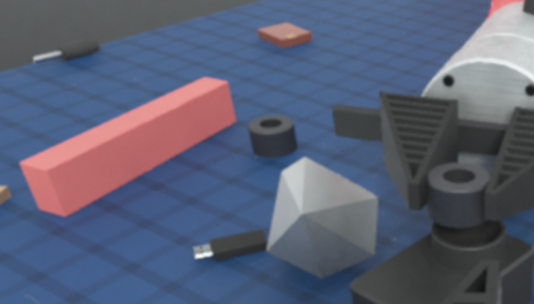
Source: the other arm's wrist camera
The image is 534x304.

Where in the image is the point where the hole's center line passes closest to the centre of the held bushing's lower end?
(468, 208)
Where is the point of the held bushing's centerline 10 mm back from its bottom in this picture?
(459, 187)
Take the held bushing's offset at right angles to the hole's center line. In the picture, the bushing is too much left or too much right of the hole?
Too much left
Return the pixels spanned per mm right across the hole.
2.6
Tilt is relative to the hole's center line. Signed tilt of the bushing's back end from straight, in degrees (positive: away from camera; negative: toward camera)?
+2°
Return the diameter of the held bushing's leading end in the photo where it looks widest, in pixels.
64 px
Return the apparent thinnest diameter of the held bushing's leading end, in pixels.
31 px
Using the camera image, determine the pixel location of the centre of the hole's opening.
(468, 228)
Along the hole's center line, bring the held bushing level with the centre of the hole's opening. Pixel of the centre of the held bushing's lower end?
(459, 231)
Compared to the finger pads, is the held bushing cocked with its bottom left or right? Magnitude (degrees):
0°
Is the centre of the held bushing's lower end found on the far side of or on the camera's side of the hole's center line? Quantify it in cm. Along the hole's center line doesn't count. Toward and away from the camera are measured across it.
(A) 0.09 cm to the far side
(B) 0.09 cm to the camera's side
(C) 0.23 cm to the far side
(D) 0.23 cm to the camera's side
D
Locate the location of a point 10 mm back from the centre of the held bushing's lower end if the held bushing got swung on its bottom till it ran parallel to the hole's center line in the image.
(458, 187)
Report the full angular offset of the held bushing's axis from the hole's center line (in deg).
3°
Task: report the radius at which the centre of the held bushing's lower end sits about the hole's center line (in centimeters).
0.42 cm
